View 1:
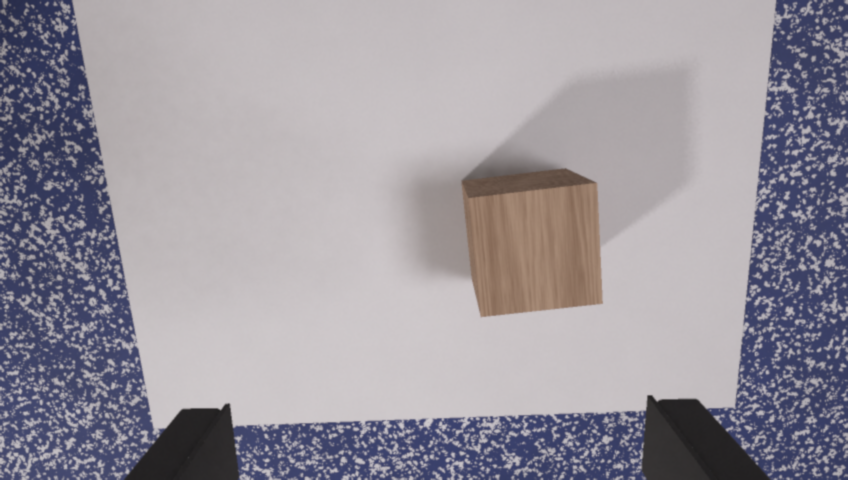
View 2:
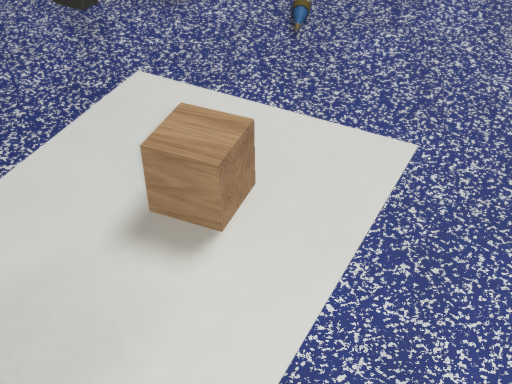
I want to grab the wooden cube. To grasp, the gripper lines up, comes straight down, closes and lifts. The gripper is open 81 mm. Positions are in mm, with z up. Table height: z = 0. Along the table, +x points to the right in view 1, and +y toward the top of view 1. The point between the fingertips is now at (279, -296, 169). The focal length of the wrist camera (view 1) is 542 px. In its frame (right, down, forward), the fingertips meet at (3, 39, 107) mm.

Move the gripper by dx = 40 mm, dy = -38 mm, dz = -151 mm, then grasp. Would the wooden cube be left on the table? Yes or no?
Yes
